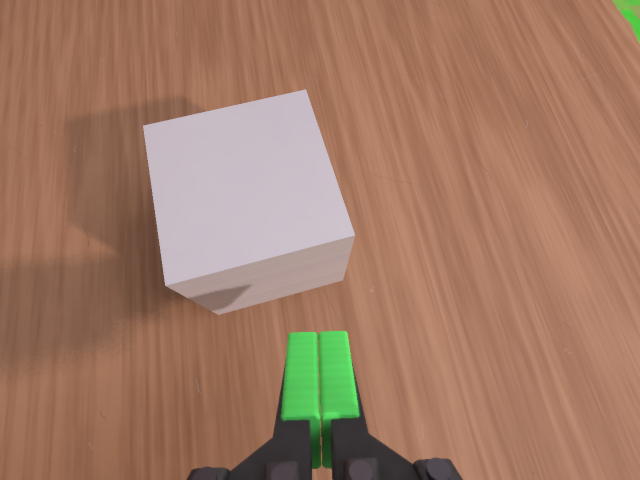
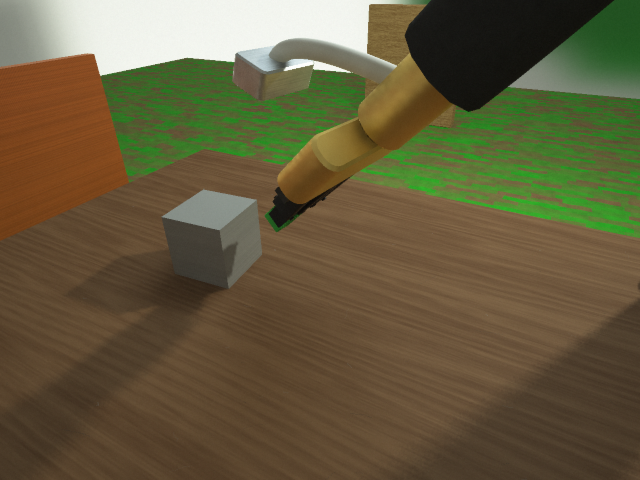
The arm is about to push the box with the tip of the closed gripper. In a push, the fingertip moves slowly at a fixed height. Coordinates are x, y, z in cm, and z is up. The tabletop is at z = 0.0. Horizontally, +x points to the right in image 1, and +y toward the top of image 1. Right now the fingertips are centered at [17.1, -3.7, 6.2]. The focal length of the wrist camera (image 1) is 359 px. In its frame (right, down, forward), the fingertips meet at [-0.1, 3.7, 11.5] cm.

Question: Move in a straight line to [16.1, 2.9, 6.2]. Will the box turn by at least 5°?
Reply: Yes.

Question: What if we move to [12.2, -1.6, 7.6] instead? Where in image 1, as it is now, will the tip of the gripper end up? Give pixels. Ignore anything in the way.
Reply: [156, 280]

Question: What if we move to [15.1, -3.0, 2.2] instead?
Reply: [271, 340]
